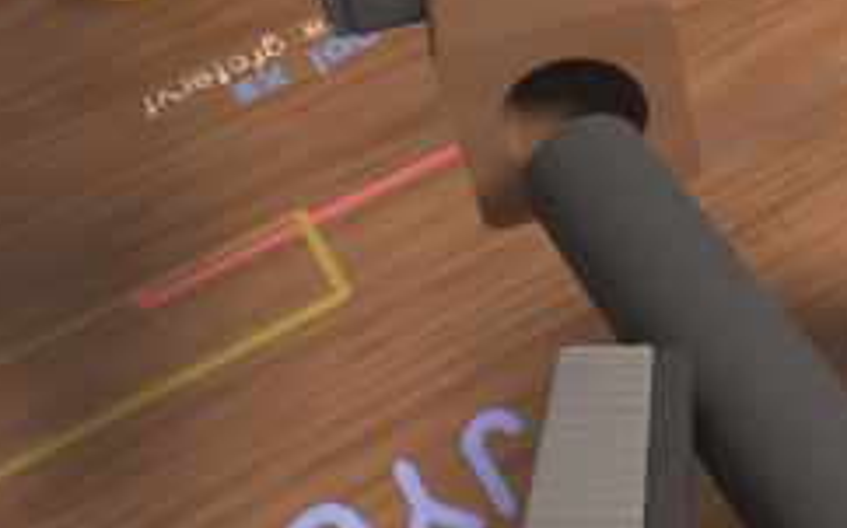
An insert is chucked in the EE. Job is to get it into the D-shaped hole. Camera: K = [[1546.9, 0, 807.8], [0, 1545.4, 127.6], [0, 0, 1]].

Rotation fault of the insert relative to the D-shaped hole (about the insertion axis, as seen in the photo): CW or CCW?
CW
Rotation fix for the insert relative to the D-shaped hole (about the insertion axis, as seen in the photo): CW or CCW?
CCW
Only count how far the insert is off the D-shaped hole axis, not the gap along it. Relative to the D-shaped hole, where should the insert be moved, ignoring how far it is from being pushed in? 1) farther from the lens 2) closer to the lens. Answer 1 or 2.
2
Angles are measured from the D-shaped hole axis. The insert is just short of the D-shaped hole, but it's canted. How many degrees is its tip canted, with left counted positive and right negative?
+16°
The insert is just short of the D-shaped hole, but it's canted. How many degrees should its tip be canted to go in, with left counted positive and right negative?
-16°
